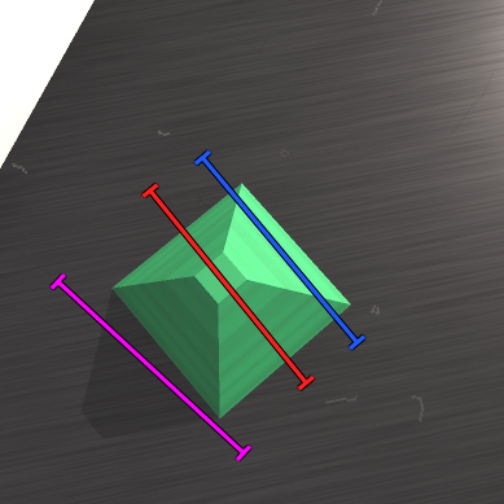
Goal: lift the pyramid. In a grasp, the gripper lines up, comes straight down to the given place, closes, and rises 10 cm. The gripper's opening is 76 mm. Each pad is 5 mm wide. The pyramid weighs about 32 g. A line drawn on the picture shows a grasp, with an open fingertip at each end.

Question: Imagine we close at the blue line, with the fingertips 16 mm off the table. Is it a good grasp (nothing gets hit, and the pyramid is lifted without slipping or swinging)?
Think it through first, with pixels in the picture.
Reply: Open fingertips: [202, 157] and [357, 342]
Way in: clear.
Between the pads: nothing. They close 2 mm to the side of it.
Answer: No.
